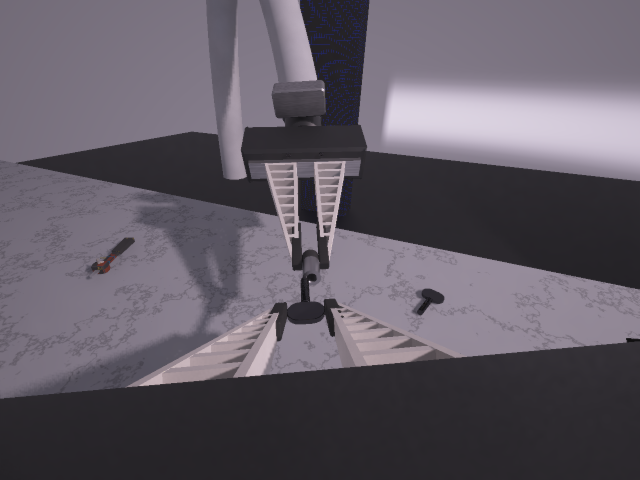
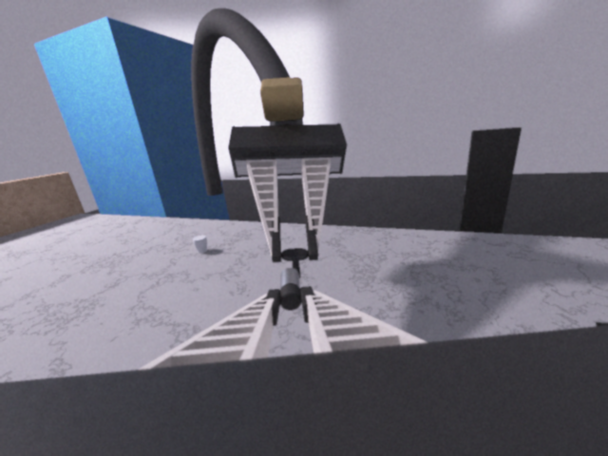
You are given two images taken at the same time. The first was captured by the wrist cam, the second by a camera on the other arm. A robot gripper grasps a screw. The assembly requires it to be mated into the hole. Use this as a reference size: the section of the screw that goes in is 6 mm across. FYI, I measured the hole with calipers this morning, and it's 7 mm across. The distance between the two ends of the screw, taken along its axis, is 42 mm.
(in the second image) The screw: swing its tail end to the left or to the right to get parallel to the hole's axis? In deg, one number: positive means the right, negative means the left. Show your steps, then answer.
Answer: Tip at (297, 276)
30 mm back along its center line: (295, 256)
If it were straight, that would be at (295, 257)
The difference has a component of 0.2 px to the left
At about 1.2 px/mm, that's 0.2 / 1.2 = 0.2 mm
Its tail end leans asin(0.2 / 30) = 0° that way
So: 0
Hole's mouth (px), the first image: (311, 278)
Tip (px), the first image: (304, 280)
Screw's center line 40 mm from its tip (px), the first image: (306, 319)
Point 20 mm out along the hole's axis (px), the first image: (313, 296)
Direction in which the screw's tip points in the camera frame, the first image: [-0.07, -0.46, 0.89]
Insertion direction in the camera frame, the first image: [-0.07, -0.47, 0.88]
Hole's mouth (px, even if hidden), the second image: (289, 275)
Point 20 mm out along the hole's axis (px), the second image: (289, 262)
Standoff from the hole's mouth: 0.2 mm
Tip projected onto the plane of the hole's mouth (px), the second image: (297, 276)
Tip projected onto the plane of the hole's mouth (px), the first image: (304, 279)
